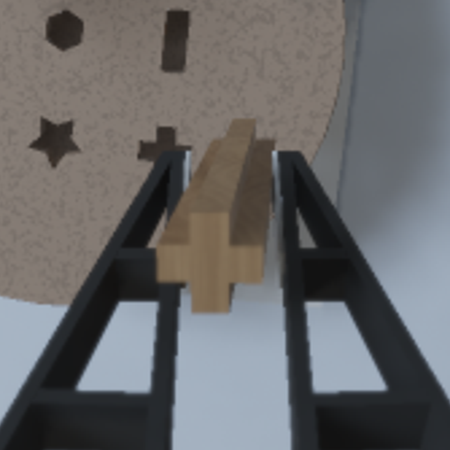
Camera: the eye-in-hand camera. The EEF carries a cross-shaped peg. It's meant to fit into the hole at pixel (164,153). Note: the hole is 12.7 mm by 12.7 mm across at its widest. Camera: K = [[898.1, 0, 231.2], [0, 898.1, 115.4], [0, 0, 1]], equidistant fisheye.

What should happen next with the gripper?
Swing the cross-shaped peg's tail end 3.9° right, pivoting on its tip. Turn it 6.0° clockwise, as seen from its tail end. Shift the cross-shaped peg 18.4 mm left and 7.5 mm down in the image. Then push it straight in.
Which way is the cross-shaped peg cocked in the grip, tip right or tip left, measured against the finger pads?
right
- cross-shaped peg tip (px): (244, 150)
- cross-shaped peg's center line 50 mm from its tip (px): (225, 213)
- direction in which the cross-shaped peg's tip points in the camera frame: [0.07, -0.14, 0.99]
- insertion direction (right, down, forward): [0.00, -0.16, 0.99]
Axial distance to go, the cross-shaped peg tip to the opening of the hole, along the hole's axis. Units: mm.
Can't tell exactly from nearly end-on: roughly 21 to 43 mm. A side view would settle it.
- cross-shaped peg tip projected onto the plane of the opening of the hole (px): (242, 121)
